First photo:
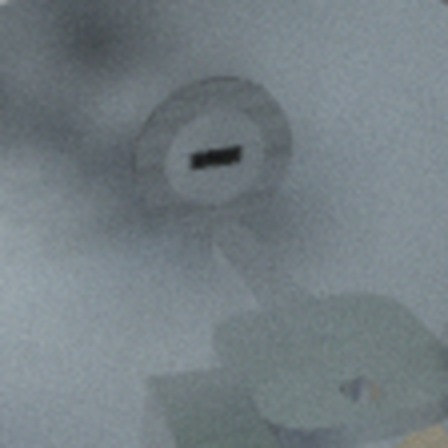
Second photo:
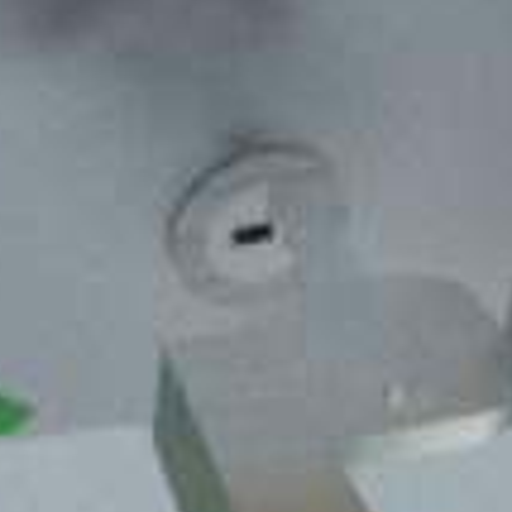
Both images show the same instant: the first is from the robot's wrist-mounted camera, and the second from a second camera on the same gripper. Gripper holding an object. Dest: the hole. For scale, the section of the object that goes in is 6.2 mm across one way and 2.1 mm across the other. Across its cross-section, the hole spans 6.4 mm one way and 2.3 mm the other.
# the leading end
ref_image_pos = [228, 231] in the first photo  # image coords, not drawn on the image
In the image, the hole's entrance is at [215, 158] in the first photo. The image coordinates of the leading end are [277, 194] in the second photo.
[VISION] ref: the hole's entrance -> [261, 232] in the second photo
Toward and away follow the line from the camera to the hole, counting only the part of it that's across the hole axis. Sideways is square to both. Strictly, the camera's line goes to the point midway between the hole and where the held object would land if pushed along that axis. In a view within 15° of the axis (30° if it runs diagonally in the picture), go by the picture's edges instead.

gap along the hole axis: 4.8 mm
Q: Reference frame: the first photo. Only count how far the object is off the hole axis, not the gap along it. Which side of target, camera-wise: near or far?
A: Far.
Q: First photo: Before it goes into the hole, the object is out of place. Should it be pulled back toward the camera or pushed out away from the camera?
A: Pulled back
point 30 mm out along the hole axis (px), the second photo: [362, 401]
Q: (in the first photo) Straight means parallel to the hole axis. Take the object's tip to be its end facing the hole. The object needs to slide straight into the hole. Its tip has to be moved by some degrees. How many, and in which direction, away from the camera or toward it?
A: 2 degrees, away from the camera.
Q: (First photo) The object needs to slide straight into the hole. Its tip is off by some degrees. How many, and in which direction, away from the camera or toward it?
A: 2 degrees, toward the camera.
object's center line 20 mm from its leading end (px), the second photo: [340, 299]
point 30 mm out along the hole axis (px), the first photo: [307, 274]
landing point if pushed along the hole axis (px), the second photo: [262, 172]
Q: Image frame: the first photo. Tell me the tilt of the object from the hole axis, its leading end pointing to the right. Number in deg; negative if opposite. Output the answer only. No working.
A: -1
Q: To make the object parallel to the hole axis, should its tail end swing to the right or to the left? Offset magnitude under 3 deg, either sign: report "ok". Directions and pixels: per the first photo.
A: ok
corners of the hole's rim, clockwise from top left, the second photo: [232, 228], [291, 218], [290, 236], [231, 247]
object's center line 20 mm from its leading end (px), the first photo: [292, 315]
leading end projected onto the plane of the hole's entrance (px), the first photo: [216, 214]
